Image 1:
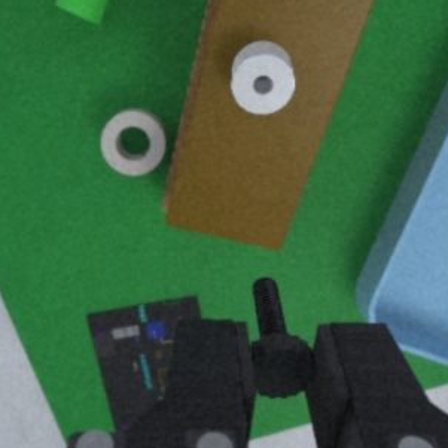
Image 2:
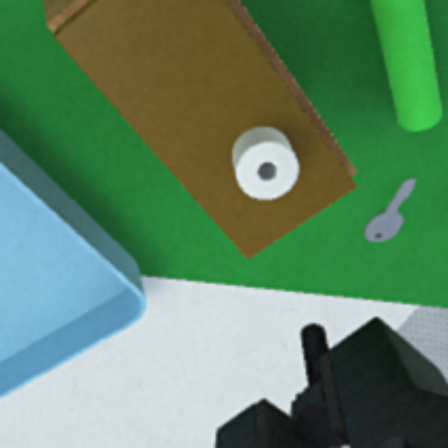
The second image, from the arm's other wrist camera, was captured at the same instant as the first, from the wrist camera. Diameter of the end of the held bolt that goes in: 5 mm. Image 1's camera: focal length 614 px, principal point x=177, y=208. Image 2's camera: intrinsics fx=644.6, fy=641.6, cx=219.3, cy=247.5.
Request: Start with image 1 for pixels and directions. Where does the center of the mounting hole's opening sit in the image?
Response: x=262, y=85

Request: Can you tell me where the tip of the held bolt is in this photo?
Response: x=264, y=286

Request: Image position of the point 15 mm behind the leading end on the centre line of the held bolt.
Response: x=274, y=341

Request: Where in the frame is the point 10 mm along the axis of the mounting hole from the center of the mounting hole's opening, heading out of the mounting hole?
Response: x=263, y=97

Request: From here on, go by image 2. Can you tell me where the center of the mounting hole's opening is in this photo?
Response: x=267, y=171

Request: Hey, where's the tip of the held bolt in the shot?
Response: x=312, y=332

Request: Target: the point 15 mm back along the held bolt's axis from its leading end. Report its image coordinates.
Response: x=323, y=391

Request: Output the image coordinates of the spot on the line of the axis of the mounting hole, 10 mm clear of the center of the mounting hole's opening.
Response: x=272, y=185

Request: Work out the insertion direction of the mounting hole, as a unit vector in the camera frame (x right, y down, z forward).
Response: [-0.08, -0.50, 0.86]

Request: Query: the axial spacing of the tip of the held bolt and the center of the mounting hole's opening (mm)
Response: 90.0 mm

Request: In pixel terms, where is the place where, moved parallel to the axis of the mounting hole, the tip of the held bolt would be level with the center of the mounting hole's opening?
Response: x=253, y=153

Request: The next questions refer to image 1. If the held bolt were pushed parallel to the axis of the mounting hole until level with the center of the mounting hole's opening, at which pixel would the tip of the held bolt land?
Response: x=256, y=107

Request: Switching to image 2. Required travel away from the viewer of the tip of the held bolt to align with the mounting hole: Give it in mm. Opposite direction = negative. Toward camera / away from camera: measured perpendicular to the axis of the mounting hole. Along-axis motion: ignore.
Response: 7.4

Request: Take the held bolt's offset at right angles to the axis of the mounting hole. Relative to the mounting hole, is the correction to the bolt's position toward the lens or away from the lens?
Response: Away from the lens

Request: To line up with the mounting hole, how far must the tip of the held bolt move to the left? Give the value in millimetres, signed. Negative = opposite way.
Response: -2.3

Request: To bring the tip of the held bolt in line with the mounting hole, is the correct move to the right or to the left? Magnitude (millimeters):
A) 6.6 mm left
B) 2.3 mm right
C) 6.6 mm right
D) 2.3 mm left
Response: B

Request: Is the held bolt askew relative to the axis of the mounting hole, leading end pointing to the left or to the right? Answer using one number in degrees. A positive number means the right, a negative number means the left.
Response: 5

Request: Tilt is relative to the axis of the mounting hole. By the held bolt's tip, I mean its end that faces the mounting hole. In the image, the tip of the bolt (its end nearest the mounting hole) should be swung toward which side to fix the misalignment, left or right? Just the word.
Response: left

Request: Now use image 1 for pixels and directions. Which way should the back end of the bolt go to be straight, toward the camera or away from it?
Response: Toward the camera, by 2°.
